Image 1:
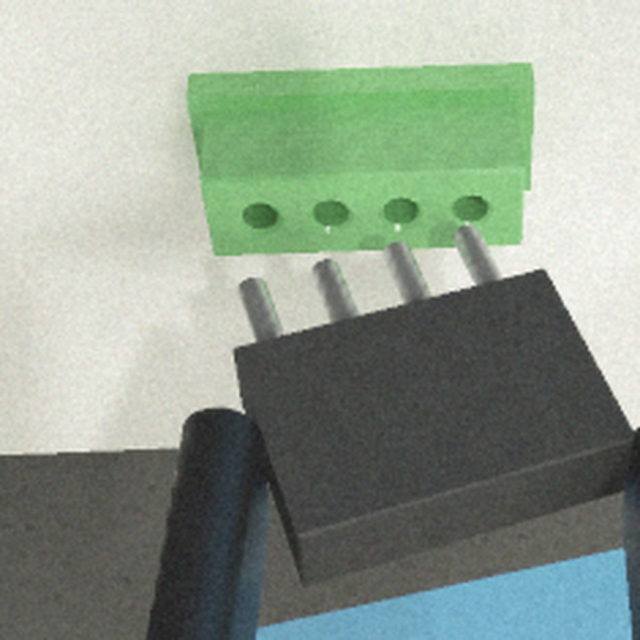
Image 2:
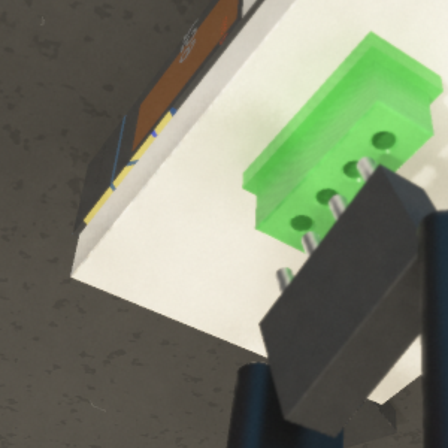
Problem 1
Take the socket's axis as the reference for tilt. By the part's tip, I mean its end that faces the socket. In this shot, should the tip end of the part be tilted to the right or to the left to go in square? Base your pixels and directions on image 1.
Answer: It should be tilted to the right.

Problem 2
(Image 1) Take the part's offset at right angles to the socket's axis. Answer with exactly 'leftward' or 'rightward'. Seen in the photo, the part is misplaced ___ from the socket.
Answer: leftward

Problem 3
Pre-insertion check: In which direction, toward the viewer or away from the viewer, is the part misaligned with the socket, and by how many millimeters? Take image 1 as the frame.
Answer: Toward the viewer, 3.6 mm
